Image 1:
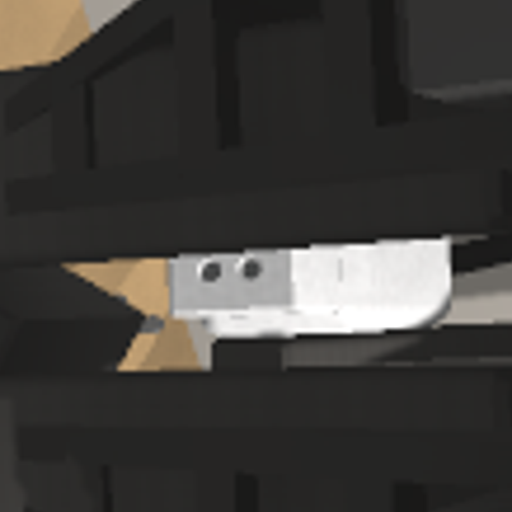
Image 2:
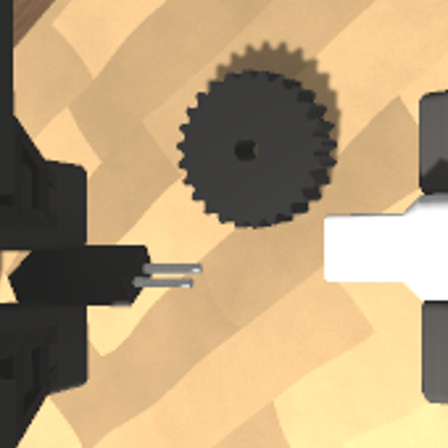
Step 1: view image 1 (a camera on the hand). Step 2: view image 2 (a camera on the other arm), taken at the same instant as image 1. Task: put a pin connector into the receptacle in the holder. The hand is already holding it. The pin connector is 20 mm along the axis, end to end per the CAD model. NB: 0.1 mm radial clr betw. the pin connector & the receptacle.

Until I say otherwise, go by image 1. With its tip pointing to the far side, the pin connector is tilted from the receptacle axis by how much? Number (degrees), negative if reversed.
0.0

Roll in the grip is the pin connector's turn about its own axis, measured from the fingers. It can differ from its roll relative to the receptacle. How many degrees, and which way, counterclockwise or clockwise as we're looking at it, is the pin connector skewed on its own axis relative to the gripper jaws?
32.0 degrees clockwise

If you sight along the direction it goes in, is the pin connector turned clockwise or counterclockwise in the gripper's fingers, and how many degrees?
Clockwise, 32.0 degrees
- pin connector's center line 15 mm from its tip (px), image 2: (67, 275)
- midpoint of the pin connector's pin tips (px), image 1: (138, 313)
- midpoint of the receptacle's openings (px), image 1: (229, 269)
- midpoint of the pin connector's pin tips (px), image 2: (196, 275)
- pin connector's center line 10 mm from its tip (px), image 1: (56, 317)
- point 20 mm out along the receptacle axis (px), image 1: (85, 269)
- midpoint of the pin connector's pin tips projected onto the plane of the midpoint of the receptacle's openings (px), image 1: (235, 309)

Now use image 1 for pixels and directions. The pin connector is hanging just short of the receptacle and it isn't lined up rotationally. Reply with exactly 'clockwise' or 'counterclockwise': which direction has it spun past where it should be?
clockwise

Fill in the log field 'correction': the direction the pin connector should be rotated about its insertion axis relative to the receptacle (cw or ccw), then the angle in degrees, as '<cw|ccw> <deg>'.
ccw 32.0
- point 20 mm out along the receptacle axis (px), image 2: (144, 249)
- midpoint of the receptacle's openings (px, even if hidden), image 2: (335, 248)
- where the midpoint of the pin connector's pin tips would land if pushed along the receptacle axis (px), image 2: (334, 276)
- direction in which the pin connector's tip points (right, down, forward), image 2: [0.92, -0.01, -0.39]
